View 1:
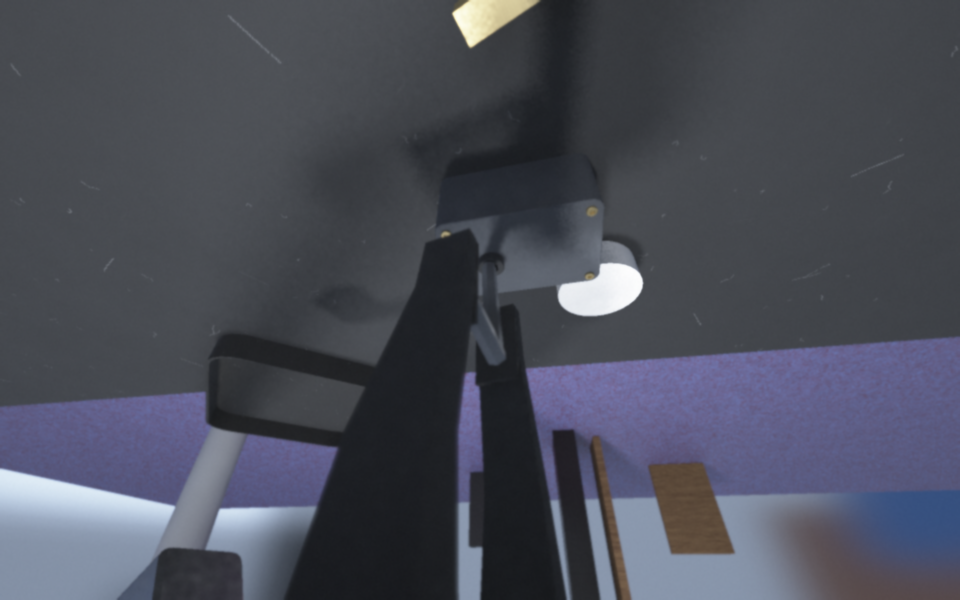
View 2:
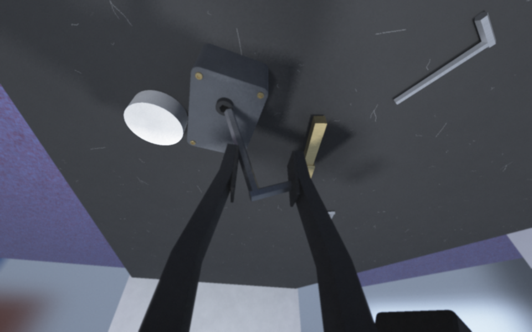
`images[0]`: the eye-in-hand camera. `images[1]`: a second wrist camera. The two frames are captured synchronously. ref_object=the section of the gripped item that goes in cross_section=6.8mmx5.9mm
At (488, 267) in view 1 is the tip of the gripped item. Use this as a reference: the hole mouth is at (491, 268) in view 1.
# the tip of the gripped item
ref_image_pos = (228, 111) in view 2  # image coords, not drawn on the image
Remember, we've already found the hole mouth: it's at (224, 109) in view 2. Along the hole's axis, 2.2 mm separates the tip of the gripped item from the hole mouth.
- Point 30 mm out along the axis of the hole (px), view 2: (218, 137)
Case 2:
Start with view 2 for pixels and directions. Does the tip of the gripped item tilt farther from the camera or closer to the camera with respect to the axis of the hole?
Closer
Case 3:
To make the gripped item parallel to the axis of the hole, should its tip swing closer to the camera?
No
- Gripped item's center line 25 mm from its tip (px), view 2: (237, 138)
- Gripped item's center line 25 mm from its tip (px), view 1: (490, 291)
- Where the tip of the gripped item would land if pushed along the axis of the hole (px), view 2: (229, 109)
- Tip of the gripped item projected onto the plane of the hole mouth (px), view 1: (488, 264)
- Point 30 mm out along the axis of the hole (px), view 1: (492, 317)
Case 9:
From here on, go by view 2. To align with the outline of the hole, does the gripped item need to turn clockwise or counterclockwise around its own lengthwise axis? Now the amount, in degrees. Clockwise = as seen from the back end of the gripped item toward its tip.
11° clockwise
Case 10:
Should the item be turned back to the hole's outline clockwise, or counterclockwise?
clockwise
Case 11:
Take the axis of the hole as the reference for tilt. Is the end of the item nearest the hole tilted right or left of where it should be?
left
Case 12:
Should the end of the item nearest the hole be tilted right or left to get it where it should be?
right
